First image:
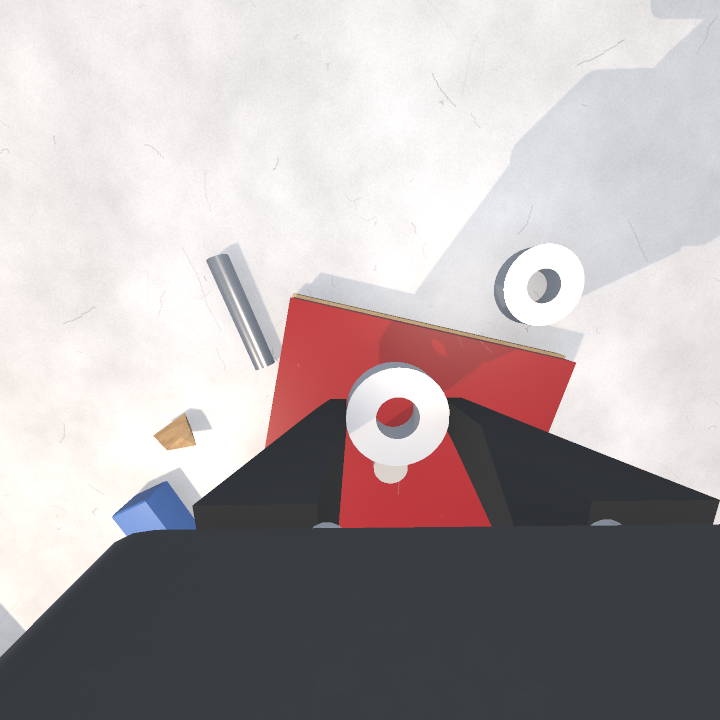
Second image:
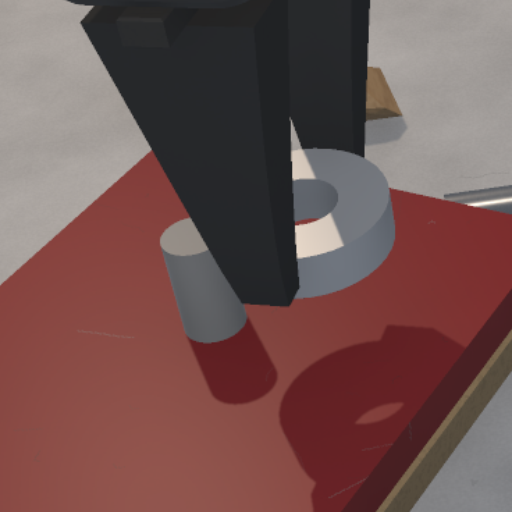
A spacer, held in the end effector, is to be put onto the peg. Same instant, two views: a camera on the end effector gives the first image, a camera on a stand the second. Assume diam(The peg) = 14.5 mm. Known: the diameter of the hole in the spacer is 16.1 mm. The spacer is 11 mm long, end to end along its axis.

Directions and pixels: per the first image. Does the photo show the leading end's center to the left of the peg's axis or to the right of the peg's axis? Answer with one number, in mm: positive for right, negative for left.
6.3

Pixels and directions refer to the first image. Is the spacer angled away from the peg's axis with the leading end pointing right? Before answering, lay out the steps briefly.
Leading end at (393, 408)
10 mm back along its center line: (397, 417)
If it were straight, that would be at (396, 418)
The difference has a component of 1.1 px right
At about 2.72 px/mm, that's 1.1 / 2.72 = 0.4 mm
Its rear end leans asin(0.4 / 10) = 2° that way, so its leading end points left
Answer: No

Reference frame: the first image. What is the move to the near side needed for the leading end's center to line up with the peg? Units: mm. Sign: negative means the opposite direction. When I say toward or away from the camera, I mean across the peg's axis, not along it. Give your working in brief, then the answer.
The first image: leading end at (393, 408), peg at (390, 468)
The second image: leading end at (308, 241), peg at (192, 235)
Let g be the gap along the axis, d the offset away from the first image's camera, and s the offset to the right in the first image
s ≈ 6.3 mm
In the first image it looks -22.3 mm out along the axis: 0.55 g + 0.83 d - 0.04 s = -22.3
In the second image it looks -7.6 mm out along the axis: 0.82 g + 0.19 d - 0.53 s = -7.6
Solving: g = 1.1 mm, d = -27.3 mm
Answer: -27.3

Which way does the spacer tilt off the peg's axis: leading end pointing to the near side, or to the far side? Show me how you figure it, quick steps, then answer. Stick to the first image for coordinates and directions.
If it were straight, the spacer would be seen about 23° from end-on
It's seen about 21° from end-on
Its rear end leans 23 - 21 = 2° to the near side, so its leading end points to the far side
Answer: Far side
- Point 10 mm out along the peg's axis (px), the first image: (393, 483)
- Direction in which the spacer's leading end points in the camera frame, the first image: [-0.03, -0.18, 0.98]
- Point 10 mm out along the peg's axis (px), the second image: (182, 199)
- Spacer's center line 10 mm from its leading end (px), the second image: (301, 205)
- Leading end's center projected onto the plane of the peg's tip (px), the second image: (309, 245)
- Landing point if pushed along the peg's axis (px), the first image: (393, 407)
